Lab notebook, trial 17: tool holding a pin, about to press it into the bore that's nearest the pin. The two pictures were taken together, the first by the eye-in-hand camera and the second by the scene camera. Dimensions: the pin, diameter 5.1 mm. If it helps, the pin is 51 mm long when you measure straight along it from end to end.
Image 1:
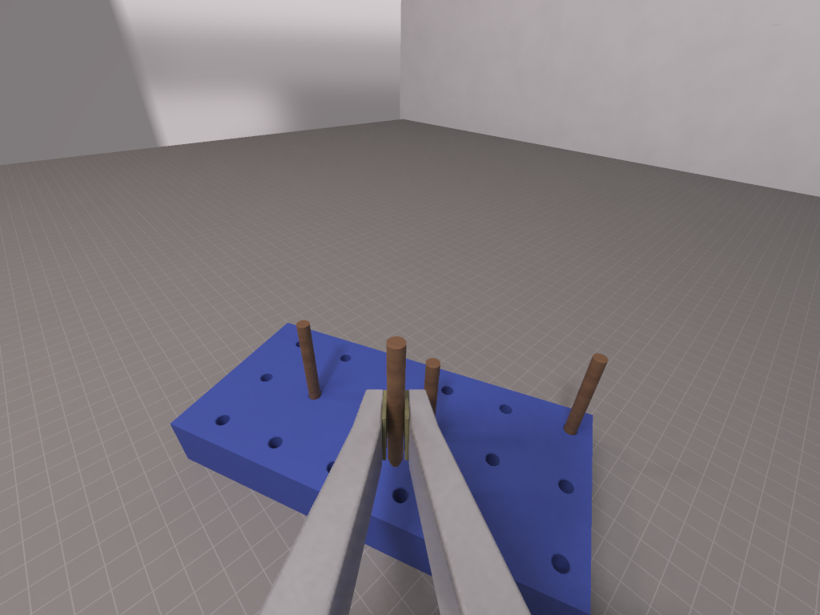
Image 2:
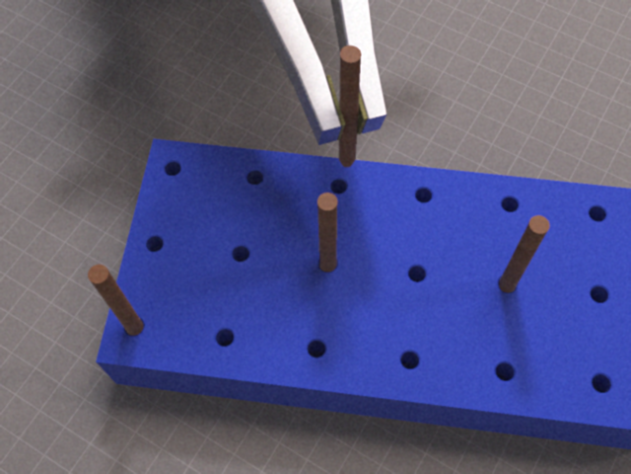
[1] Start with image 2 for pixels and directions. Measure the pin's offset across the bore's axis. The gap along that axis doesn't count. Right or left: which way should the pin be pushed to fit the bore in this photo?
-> It should be pushed to the left.
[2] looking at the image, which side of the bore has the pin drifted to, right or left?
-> right
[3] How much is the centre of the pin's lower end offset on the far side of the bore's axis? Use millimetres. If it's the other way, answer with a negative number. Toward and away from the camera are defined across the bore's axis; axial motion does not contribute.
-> -1.2
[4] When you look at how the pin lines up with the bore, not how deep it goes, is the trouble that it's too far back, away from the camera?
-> No
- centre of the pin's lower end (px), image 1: [395, 462]
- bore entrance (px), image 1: [400, 495]
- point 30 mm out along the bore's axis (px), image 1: [401, 441]
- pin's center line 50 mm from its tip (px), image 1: [396, 344]
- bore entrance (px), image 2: [338, 185]
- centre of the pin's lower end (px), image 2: [346, 162]
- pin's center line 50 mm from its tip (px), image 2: [350, 55]
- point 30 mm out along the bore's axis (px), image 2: [339, 133]
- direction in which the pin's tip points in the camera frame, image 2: [0.02, 0.42, 0.91]
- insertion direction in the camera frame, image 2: [0.02, 0.43, 0.90]
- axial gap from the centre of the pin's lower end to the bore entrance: 16.3 mm
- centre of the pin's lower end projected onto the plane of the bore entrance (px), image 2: [346, 189]
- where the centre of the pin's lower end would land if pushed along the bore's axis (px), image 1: [395, 489]
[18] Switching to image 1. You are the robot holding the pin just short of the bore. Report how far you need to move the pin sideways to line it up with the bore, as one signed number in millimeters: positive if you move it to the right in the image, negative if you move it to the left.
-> +1.9 mm
